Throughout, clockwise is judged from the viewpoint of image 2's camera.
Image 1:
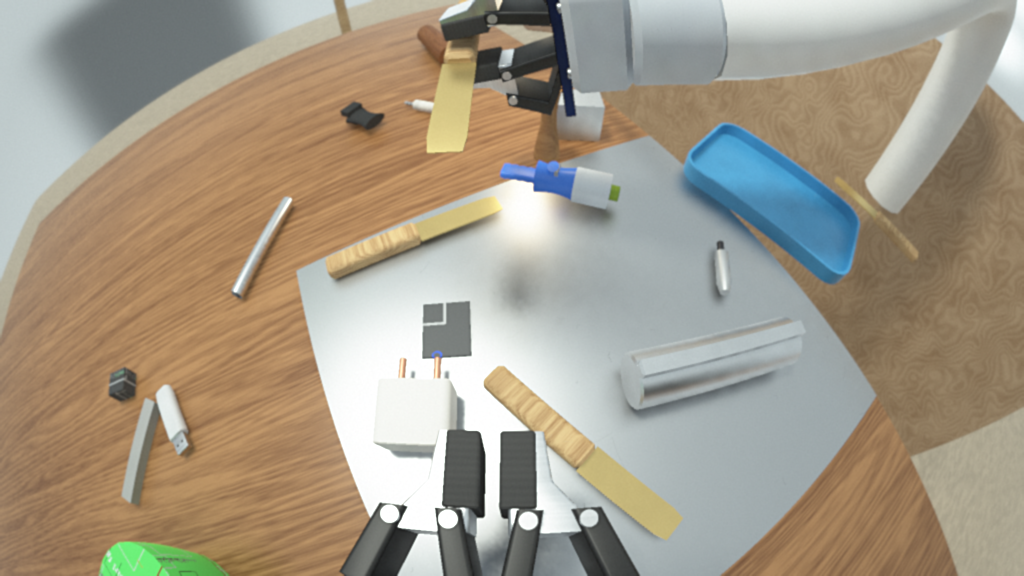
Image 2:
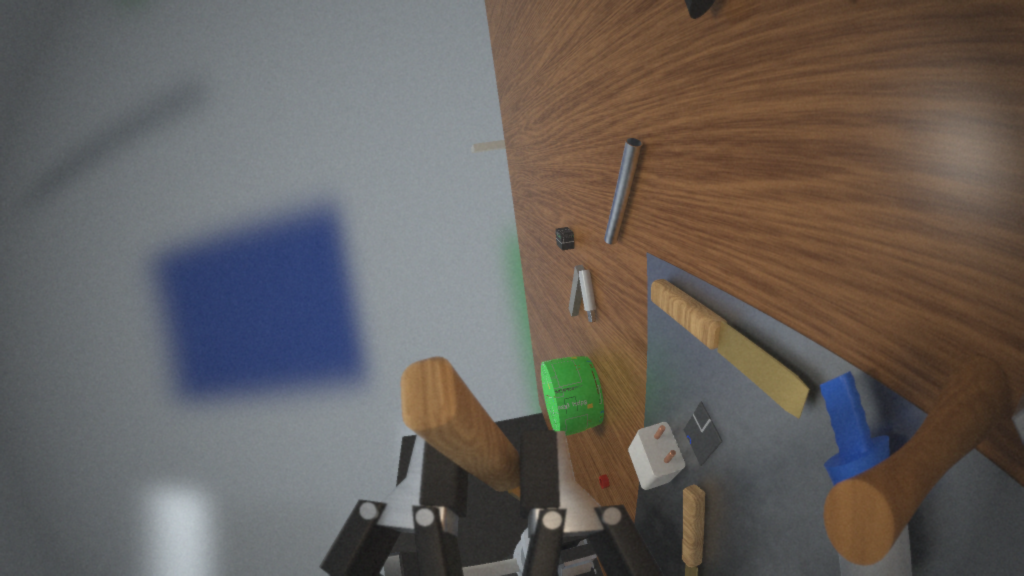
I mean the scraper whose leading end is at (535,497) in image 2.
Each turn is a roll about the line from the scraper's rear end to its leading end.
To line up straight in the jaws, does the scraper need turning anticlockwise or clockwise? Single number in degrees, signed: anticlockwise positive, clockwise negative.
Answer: -11
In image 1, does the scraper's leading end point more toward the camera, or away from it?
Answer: Toward
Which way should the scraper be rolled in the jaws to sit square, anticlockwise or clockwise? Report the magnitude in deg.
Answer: 11° clockwise
